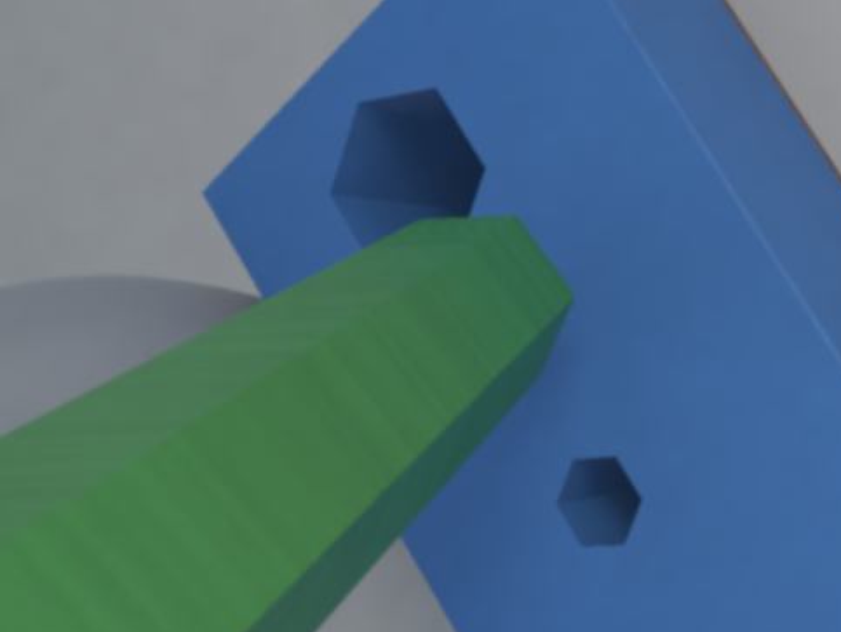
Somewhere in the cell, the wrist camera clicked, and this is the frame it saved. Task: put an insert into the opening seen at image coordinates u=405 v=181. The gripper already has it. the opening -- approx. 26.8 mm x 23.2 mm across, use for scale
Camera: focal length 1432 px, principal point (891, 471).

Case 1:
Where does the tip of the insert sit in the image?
(480, 300)
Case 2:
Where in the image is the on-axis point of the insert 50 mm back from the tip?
(327, 421)
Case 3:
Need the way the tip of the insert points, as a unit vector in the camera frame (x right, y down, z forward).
[0.00, -0.33, 0.94]
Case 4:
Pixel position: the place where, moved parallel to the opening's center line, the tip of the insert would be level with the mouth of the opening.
(552, 302)
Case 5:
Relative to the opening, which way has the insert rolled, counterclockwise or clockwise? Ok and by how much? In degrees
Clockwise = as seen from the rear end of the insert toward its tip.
Clockwise, 5°
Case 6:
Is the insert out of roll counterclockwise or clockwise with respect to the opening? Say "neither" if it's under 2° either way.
Clockwise
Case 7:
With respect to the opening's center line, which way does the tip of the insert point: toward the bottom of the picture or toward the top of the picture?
Up
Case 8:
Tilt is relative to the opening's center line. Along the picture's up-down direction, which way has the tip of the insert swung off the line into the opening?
Upward
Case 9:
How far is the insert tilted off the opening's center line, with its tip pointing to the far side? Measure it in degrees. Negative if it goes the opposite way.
24
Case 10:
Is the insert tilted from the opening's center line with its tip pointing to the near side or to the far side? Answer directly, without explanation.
Far side
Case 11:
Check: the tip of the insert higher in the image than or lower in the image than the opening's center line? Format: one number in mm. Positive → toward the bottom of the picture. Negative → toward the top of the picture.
14.1
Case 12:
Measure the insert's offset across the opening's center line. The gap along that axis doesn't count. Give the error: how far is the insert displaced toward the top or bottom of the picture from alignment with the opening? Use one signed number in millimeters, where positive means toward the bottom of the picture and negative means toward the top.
+14.1 mm
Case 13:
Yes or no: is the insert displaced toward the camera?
Yes
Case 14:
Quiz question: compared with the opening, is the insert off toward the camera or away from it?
Toward it
